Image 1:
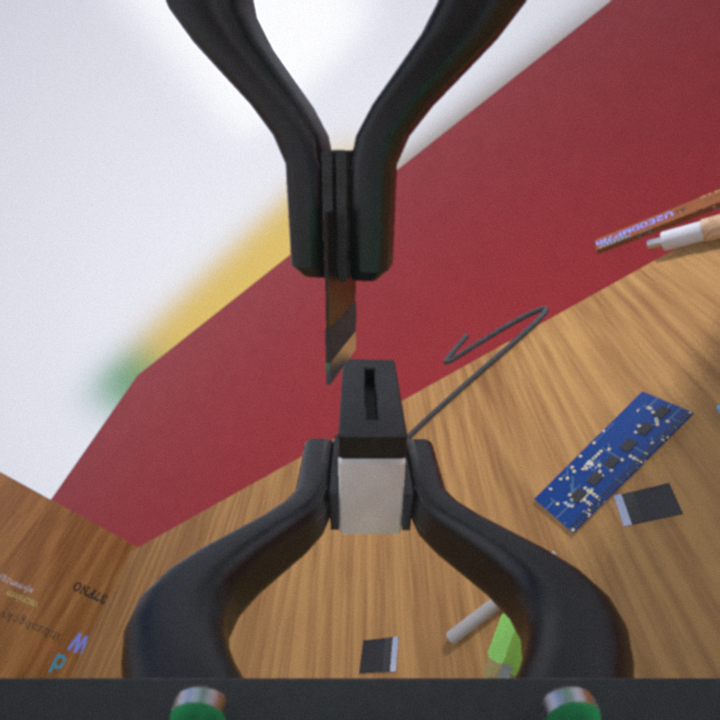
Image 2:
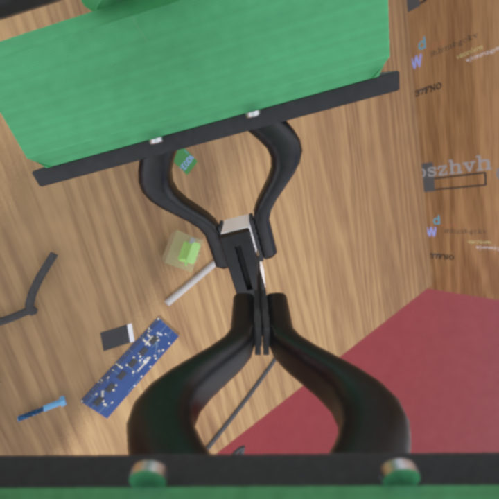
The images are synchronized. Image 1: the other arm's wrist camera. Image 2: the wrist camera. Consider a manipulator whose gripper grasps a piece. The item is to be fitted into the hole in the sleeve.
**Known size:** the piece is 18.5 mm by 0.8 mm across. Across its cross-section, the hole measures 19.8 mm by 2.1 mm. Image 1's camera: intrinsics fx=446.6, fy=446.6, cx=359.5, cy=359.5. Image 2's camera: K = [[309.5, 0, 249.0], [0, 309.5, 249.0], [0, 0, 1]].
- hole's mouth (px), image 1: (370, 391)
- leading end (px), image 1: (342, 365)
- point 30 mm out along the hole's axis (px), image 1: (374, 235)
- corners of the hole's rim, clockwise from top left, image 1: (364, 368), (374, 368), (378, 419), (366, 418)
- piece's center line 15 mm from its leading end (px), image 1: (342, 287)
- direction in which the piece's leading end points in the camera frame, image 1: [-0.01, 0.93, 0.37]
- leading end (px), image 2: (257, 272)
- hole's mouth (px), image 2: (243, 269)
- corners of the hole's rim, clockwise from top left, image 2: (234, 247), (239, 246), (252, 289), (247, 290)
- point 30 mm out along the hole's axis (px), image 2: (242, 313)
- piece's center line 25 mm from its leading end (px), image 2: (260, 315)
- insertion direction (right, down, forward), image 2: [0.00, -0.40, 0.92]
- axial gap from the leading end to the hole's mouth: 6 mm
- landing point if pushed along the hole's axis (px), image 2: (257, 265)
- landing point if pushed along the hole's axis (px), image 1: (342, 391)

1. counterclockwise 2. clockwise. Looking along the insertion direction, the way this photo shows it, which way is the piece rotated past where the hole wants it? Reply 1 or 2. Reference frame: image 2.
2

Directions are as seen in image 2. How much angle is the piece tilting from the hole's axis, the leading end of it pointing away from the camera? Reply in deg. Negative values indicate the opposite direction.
-4

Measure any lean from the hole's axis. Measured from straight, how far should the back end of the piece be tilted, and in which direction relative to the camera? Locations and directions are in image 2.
4°, toward the camera

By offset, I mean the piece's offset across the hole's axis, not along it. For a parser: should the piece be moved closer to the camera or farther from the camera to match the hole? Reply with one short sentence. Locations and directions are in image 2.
It should be moved farther from the camera.

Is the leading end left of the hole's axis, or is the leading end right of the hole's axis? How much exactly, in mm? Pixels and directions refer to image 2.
right, 5 mm

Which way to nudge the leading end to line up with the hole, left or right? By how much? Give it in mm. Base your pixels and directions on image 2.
left, 5 mm

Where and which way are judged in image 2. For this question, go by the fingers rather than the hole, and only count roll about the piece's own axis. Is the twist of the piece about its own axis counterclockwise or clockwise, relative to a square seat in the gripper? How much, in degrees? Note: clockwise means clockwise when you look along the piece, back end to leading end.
0 deg
